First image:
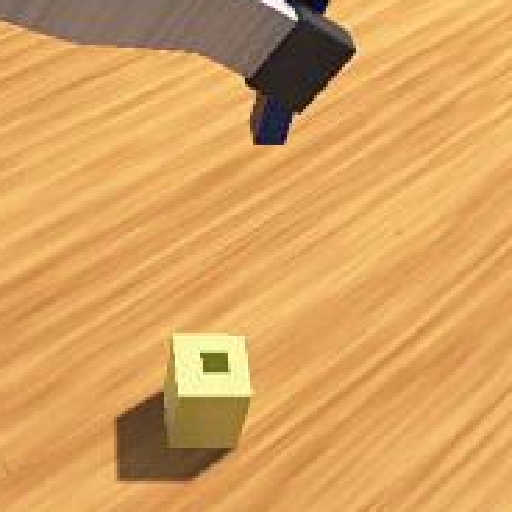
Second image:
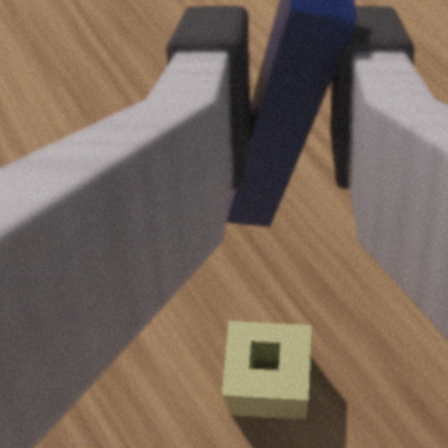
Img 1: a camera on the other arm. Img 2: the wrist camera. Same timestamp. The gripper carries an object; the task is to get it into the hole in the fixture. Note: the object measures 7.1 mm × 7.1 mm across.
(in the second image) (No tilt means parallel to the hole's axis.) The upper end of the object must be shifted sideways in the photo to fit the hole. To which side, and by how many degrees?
Left, 12°

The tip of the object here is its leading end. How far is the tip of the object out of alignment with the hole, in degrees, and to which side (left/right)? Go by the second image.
12 degrees, left

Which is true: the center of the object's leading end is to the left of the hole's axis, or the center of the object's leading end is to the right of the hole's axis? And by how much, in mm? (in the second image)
right, 0.2 mm

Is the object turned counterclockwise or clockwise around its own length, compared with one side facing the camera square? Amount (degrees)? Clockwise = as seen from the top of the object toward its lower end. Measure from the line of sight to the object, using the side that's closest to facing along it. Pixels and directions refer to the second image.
counterclockwise, 15°

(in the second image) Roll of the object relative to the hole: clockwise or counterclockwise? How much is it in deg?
counterclockwise, 3°

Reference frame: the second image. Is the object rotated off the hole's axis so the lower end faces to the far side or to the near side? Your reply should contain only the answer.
far side
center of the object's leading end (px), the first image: [266, 133]
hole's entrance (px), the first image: [215, 362]
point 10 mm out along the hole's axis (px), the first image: [220, 340]
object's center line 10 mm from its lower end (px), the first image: [274, 104]
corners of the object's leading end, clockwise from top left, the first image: [249, 121], [278, 121], [284, 145], [254, 145]
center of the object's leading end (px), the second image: [249, 205]
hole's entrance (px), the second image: [264, 355]
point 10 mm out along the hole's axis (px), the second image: [263, 344]
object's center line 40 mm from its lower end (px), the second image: [304, 44]
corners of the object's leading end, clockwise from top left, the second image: [228, 184], [271, 188], [270, 227], [226, 223]
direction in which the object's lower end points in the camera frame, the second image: [-0.21, 0.59, 0.78]
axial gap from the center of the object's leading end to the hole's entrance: 83.4 mm
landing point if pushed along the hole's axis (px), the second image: [265, 355]
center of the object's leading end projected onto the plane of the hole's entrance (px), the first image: [216, 363]
